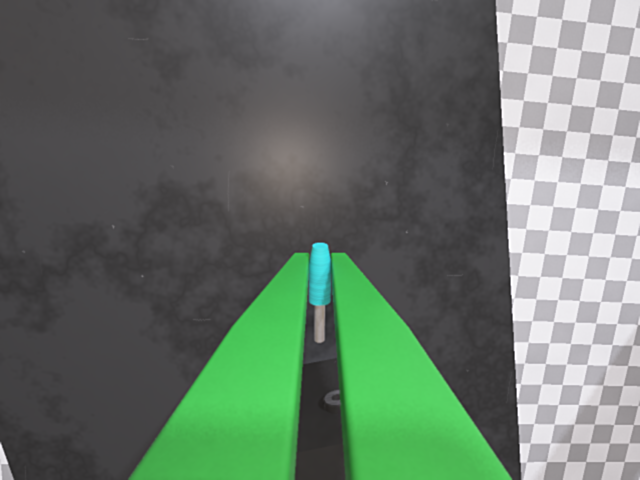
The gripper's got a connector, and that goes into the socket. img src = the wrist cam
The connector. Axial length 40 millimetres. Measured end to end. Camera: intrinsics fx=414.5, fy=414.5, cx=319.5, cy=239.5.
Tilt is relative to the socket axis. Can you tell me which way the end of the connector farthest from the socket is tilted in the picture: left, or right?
Right
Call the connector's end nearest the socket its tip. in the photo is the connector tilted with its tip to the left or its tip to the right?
left
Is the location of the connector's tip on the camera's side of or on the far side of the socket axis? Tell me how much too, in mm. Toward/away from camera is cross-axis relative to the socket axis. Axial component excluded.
Camera's side, 3.4 mm
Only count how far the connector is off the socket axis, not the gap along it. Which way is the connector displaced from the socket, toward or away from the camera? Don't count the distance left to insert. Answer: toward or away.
toward
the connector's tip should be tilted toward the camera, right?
yes
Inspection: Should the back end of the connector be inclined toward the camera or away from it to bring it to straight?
The back end should be inclined 10.0° away from the camera.
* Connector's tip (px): [319, 340]
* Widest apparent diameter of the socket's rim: 11 px
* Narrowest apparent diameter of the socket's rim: 7 px
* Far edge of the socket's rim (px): [336, 394]
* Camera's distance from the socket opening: 18.2 cm
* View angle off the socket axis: 56.9°
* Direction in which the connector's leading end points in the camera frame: [-0.01, 0.93, 0.37]
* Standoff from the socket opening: 27.6 mm
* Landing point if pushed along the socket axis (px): [329, 403]
